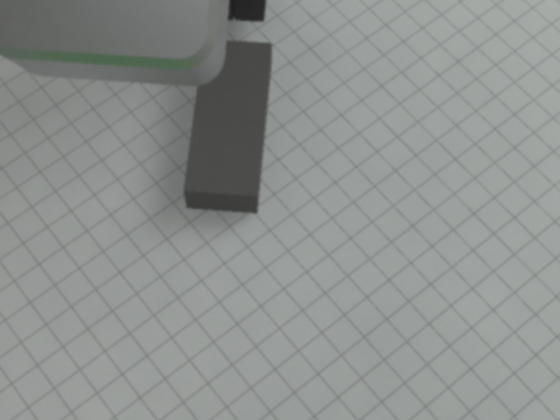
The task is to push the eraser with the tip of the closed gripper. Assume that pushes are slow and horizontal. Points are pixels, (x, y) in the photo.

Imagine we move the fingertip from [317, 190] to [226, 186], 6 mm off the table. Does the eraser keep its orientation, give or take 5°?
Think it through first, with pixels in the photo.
In the photo, it goes mostly left.
The center of mass is at [230, 124].
The push's line passes below the center of mass.
Pushing left, below the center of mass, turns it clockwise.
Answer: No.
